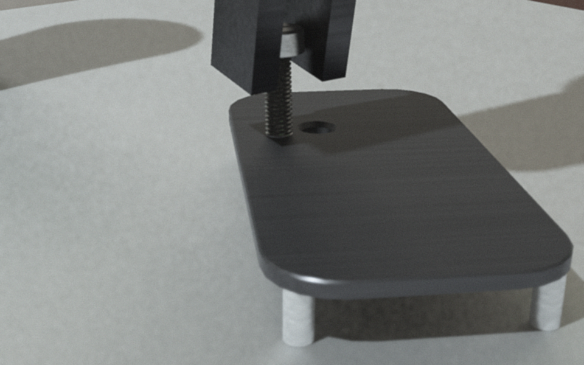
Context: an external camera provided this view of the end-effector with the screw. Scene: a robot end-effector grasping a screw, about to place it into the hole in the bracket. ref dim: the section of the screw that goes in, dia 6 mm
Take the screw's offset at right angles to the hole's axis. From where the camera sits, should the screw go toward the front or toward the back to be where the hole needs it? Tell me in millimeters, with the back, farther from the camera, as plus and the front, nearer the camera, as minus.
+6 mm
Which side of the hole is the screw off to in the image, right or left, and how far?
Left, 8 mm
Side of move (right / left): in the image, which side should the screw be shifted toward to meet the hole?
Right
